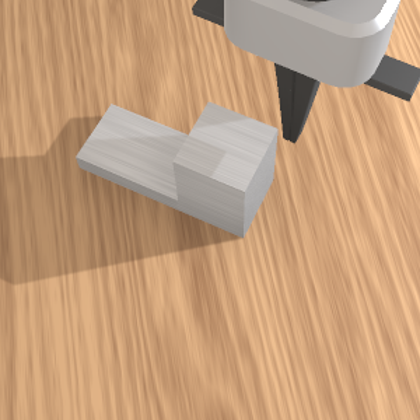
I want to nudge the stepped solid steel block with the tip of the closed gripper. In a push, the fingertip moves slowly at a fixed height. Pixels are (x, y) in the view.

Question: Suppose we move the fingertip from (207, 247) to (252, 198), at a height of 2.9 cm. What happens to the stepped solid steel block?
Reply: It slides, and turns counterclockwise by about 15° (seen from above).
